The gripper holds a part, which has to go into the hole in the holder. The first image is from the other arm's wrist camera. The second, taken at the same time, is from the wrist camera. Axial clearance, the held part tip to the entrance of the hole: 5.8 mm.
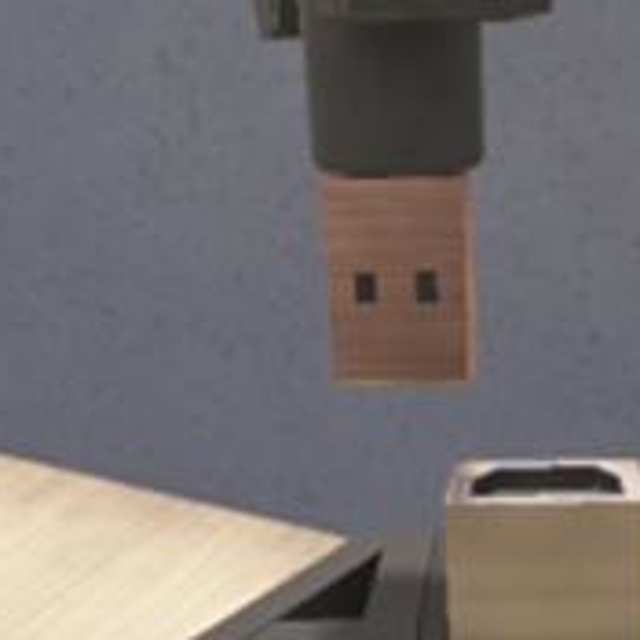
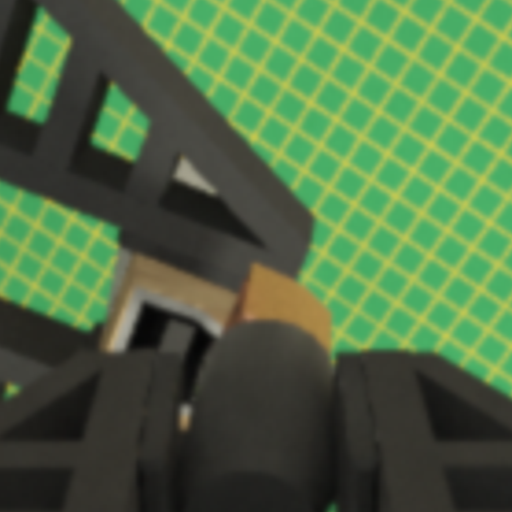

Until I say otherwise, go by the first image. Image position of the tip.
[409, 369]
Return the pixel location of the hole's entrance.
[546, 480]
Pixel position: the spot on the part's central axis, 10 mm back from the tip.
[401, 202]
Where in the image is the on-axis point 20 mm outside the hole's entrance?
[539, 119]
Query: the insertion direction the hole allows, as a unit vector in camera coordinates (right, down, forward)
[0.02, 0.96, 0.28]
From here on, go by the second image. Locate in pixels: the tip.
[275, 324]
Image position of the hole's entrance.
[169, 360]
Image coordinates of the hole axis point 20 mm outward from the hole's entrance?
[162, 471]
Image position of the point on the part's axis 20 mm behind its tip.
[261, 429]
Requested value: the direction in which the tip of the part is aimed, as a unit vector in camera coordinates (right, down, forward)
[0.07, -0.38, 0.92]
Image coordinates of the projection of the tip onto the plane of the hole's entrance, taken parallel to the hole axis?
[271, 298]
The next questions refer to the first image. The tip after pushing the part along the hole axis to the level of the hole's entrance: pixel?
[414, 461]
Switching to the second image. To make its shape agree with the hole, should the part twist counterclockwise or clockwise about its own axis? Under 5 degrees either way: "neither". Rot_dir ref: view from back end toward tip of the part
neither
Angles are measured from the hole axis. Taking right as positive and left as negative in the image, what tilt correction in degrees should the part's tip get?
-5°
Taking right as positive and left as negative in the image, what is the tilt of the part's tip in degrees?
5°
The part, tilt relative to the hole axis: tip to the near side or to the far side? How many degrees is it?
far side, 2 degrees
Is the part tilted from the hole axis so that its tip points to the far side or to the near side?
far side
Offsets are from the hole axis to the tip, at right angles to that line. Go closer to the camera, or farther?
Farther.
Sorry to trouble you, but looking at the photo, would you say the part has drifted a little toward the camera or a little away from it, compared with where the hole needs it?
toward
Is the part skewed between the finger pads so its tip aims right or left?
right
